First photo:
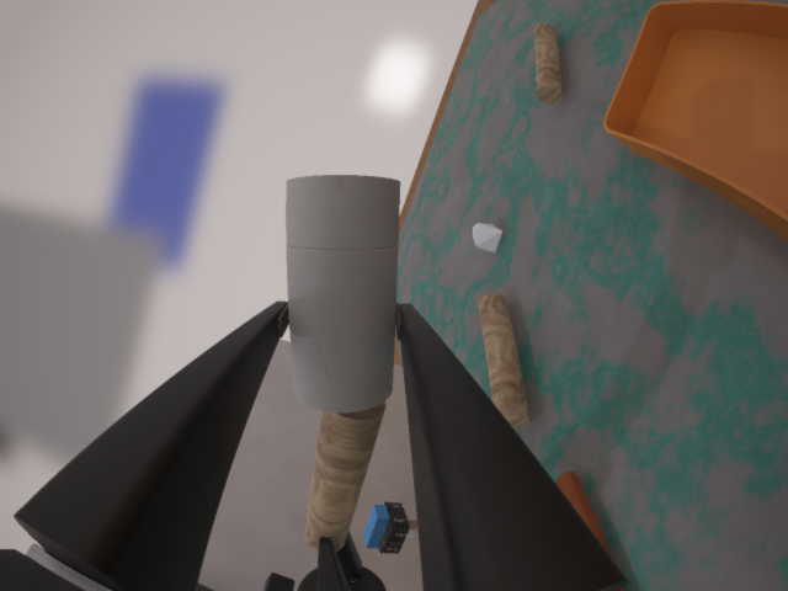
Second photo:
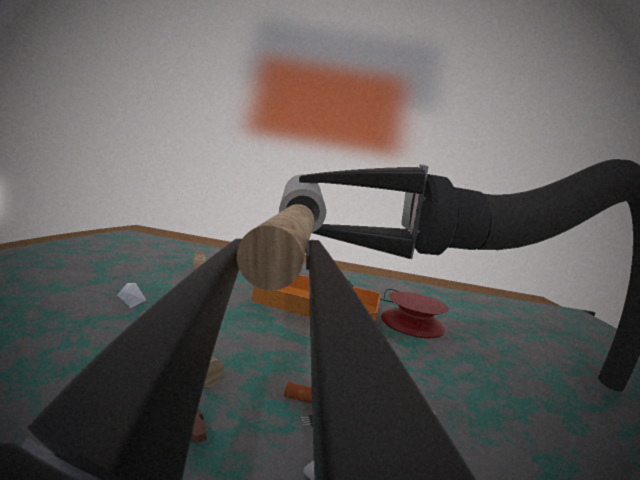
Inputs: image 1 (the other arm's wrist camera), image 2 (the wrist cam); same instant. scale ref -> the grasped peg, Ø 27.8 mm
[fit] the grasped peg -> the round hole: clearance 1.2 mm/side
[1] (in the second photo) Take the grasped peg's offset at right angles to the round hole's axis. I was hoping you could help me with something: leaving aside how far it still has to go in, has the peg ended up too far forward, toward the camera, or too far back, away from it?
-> back
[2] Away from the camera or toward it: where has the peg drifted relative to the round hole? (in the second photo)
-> Away from it
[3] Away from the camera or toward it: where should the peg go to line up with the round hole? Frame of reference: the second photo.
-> Toward it
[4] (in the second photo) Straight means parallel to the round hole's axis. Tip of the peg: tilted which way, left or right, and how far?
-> 5° to the right
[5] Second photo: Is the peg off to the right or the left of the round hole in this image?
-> The left
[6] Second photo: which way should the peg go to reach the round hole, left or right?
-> right
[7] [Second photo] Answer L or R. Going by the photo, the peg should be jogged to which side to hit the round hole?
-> R
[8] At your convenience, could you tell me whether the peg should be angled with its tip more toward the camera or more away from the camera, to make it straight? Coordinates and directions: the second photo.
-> Toward
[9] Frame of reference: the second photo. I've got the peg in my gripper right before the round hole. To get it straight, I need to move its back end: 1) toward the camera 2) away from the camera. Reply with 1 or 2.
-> 2
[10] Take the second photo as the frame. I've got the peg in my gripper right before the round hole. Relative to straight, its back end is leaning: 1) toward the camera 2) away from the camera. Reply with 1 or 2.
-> 1
